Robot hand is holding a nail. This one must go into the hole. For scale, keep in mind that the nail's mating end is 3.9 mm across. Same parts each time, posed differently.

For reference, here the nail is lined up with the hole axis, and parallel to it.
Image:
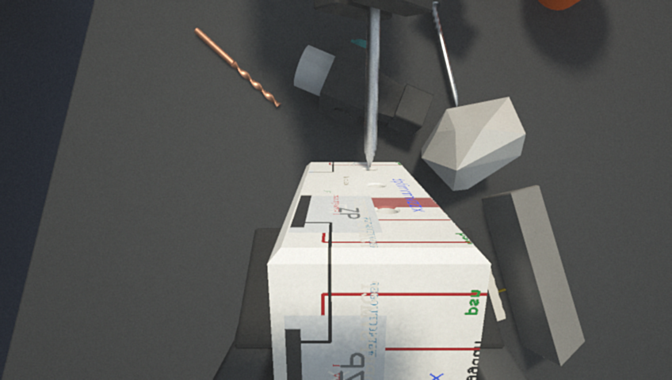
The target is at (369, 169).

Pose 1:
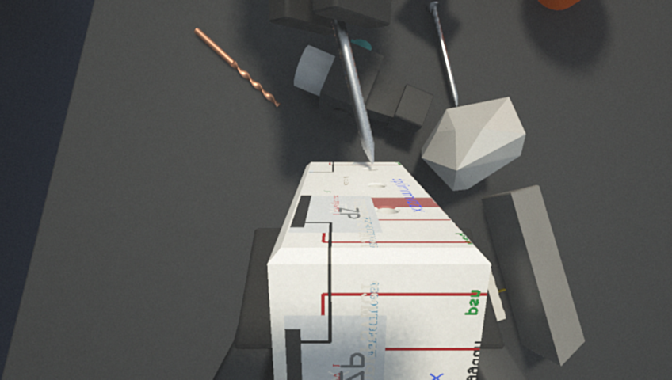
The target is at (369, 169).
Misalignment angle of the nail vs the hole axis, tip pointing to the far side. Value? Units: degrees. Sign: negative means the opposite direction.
-11.3
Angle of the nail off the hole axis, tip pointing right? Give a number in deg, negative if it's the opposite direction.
15.2
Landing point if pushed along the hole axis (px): (372, 169)

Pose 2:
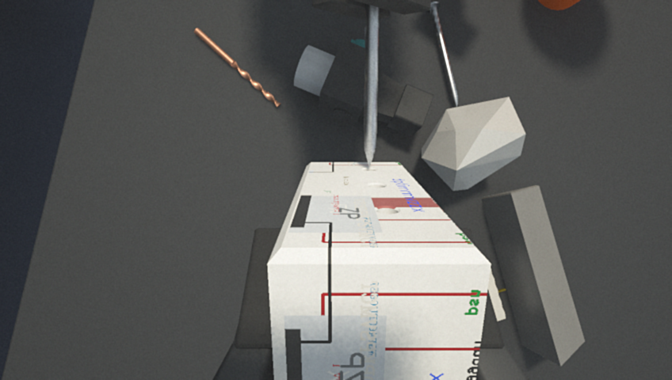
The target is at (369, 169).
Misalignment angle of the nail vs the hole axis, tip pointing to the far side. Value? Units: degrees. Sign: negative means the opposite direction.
-0.5
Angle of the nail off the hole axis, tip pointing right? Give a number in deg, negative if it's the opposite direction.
0.5
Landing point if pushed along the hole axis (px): (369, 169)

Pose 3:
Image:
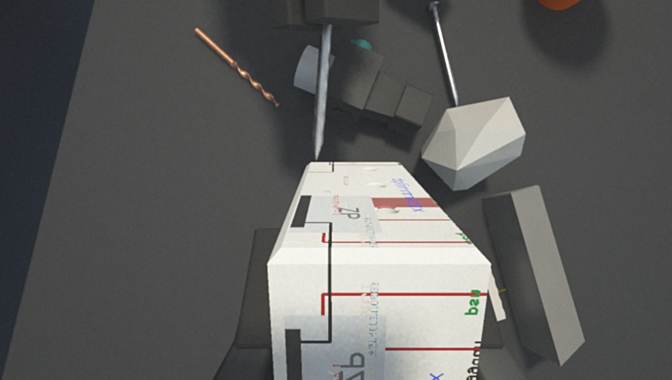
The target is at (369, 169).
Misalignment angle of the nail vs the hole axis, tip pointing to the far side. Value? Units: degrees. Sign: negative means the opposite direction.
-5.4
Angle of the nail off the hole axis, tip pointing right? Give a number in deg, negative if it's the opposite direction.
-4.9
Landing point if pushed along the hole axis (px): (316, 160)

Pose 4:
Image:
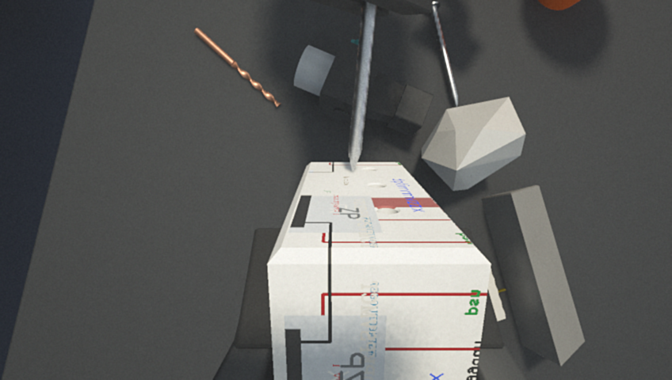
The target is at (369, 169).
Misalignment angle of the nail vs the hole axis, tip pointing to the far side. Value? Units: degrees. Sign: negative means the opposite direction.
1.3
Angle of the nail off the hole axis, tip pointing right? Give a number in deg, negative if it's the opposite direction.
-5.0
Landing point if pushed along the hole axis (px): (352, 172)

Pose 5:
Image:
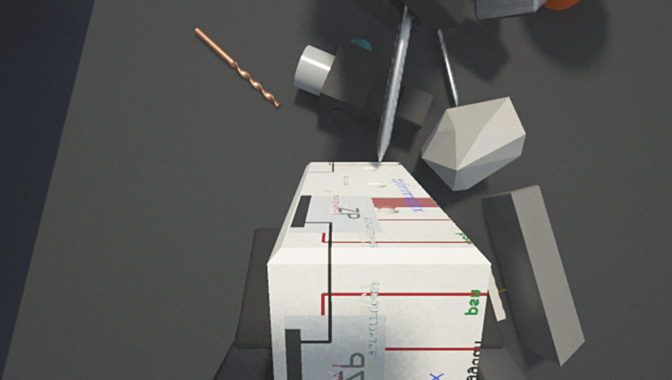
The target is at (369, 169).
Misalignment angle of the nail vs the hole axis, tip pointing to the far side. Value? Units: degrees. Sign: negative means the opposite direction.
-12.7
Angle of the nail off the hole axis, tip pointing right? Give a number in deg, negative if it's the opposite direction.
-8.7
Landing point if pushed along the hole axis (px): (379, 170)

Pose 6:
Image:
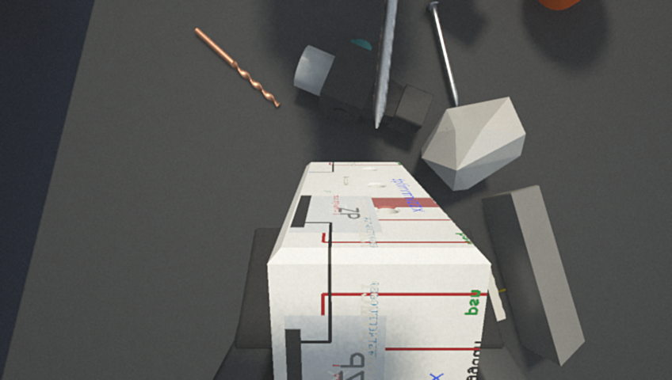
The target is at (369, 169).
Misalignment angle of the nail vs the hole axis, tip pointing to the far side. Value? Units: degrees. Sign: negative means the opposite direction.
3.6
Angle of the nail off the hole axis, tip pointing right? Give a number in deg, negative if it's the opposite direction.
-4.5
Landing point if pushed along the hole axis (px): (375, 167)
